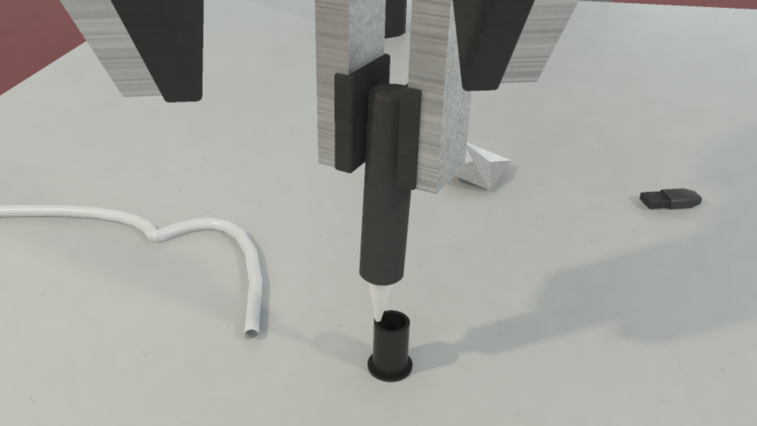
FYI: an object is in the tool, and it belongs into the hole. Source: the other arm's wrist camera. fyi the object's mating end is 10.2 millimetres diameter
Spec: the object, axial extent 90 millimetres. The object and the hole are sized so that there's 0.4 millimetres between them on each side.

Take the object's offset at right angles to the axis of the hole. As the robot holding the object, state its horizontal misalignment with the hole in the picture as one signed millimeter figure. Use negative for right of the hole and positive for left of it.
+5.3 mm
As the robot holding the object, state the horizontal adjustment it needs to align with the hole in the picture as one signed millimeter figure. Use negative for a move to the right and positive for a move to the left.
-5.3 mm
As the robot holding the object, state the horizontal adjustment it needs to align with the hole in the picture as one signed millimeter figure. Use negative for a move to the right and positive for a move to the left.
-5.3 mm
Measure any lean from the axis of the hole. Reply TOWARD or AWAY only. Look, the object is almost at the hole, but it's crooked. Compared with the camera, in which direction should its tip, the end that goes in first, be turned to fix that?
AWAY
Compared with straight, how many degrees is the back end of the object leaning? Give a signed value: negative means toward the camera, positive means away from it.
+3°
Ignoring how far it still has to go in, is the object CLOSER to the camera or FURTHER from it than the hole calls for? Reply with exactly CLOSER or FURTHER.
CLOSER
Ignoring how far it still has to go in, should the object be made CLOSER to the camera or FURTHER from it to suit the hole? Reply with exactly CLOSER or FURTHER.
FURTHER
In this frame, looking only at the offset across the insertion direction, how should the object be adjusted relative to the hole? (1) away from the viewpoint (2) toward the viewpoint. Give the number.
1
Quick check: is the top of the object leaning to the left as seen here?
No.
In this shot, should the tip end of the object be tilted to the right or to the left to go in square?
It should be tilted to the right.
